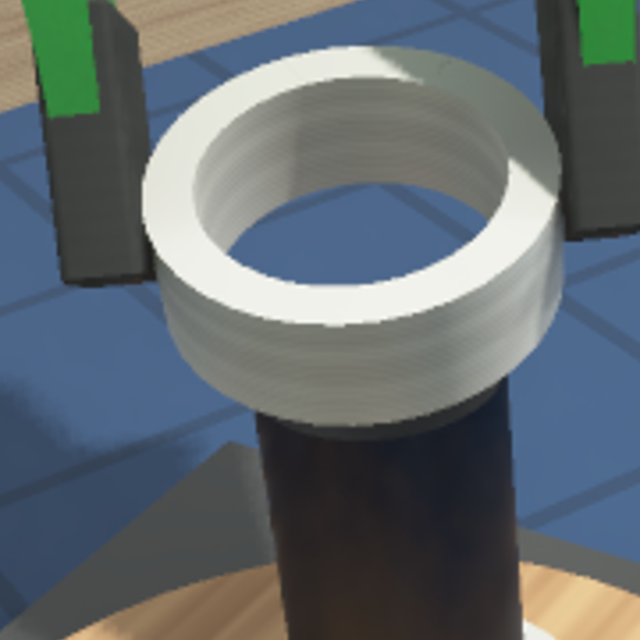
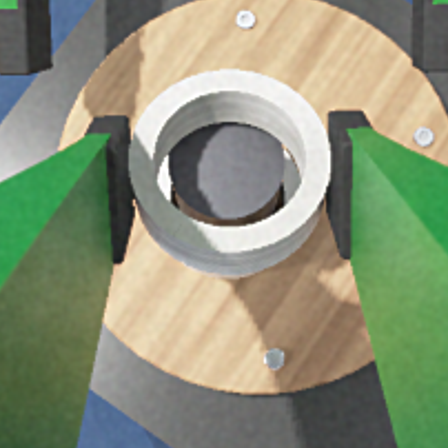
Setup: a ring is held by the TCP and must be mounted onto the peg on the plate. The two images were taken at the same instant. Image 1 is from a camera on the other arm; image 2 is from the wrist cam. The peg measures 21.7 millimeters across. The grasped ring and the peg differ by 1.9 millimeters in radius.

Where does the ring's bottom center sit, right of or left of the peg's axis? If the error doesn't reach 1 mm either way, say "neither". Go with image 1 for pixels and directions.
neither

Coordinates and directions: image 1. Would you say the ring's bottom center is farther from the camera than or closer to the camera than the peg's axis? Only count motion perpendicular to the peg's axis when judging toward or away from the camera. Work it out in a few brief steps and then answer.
Image 1: bottom at (363, 282), peg at (378, 370)
Image 2: bottom at (229, 185), peg at (226, 160)
Let g be the gap along the axis, d the offset away from image 1's camera, and s the offset to the right in image 1
s ≈ -0.4 mm
In image 1 it looks 7.4 mm out along the axis: 0.86 g + 0.51 d = 7.4
In image 2 it looks -4.3 mm out along the axis: 0.22 g - 0.98 d - 0.01 s = -4.3
Solving: g = 5.3 mm, d = 5.6 mm
Answer: Farther

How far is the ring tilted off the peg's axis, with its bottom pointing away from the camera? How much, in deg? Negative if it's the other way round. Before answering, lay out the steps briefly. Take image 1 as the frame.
Bottom at (363, 282)
10 mm back along its center line: (351, 189)
If it were straight, that would be at (351, 173)
The difference has a component of 13.1 px closer to the camera
At about 5.51 px/mm, that's 13.1 / 5.51 = 2.4 mm
Its tail end leans asin(2.4 / 10) = 14° that way, so its bottom points farther from the camera
Answer: 14
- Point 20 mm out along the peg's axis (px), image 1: (354, 149)
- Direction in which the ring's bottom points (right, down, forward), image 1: [0.07, 0.60, 0.80]
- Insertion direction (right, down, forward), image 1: [0.08, 0.77, 0.63]
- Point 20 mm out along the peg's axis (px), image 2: (225, 134)
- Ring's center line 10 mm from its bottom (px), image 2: (229, 160)
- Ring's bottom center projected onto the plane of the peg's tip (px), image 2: (229, 190)
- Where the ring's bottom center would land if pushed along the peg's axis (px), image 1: (369, 337)
